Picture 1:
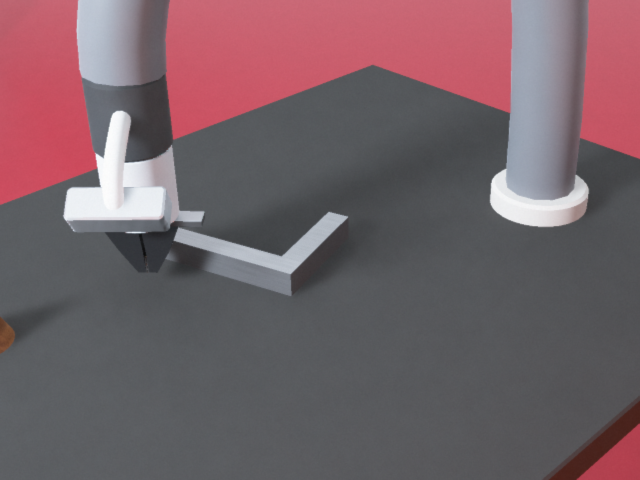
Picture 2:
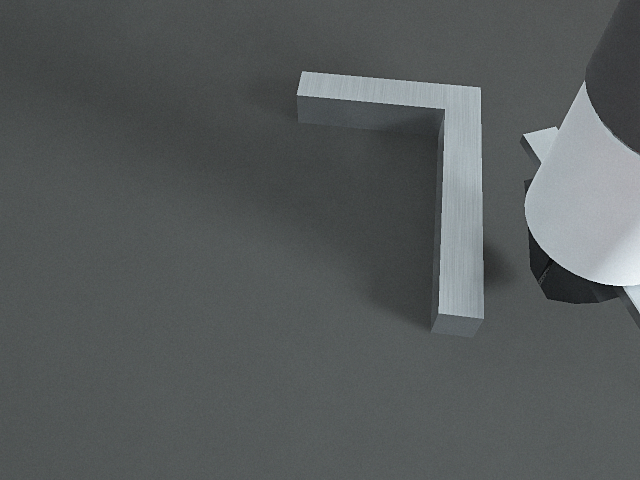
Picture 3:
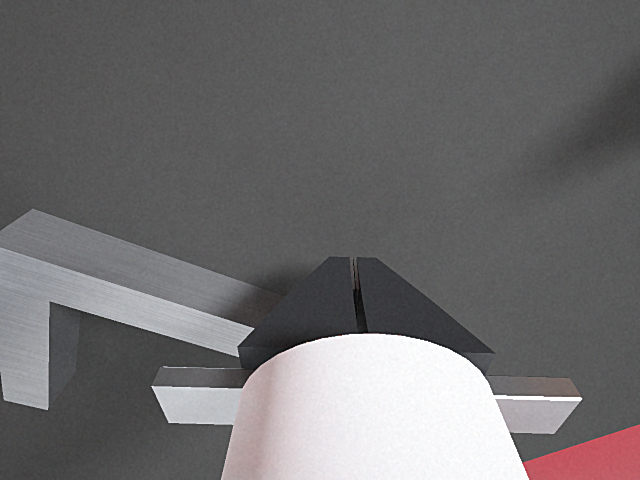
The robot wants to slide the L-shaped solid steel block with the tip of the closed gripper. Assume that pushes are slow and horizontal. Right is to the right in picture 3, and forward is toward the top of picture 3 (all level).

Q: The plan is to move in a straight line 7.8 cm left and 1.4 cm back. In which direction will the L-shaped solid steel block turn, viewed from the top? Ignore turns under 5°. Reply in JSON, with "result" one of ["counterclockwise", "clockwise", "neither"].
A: {"result": "neither"}

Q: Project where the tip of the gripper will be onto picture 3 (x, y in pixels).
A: (148, 298)

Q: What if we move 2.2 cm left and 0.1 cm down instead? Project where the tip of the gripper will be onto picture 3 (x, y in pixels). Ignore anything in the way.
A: (292, 272)

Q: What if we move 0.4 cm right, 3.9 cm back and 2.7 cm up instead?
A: (361, 405)
